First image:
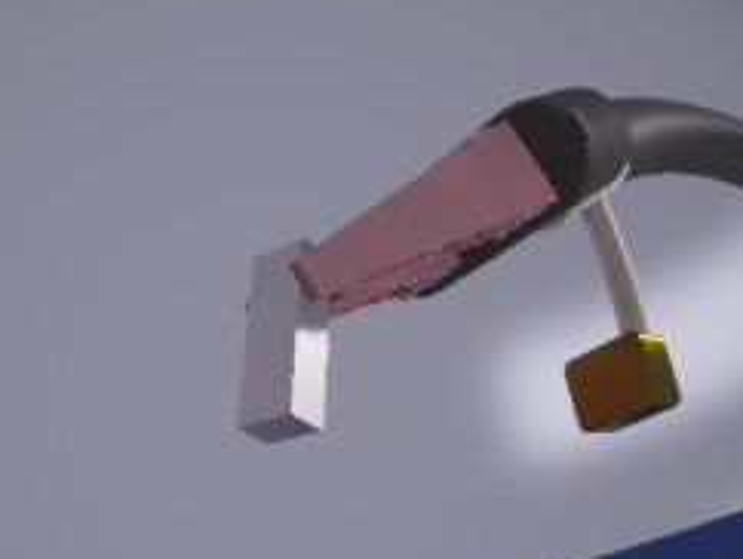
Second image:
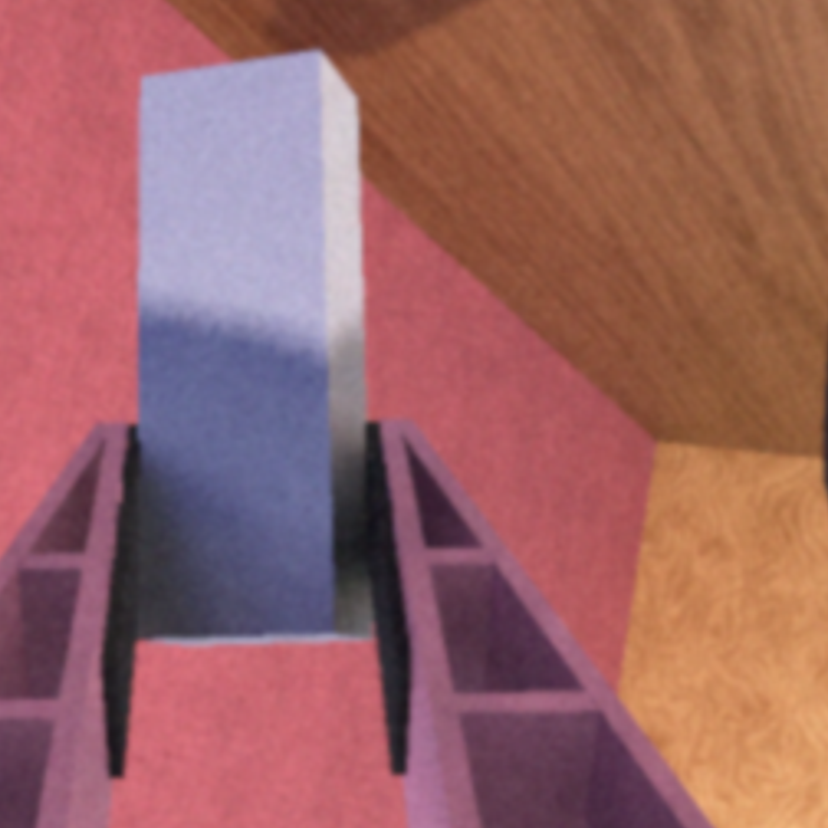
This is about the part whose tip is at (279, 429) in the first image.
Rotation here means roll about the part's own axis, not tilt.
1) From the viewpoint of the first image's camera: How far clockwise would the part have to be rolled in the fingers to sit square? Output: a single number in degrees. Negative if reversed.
-19

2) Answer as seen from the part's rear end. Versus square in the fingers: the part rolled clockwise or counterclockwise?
counterclockwise

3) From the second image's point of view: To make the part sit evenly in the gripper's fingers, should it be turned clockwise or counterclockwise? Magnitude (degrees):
clockwise, 19°

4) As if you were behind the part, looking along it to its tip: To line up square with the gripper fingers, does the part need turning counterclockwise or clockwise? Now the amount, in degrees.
clockwise, 19°

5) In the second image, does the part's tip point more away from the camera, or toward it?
away
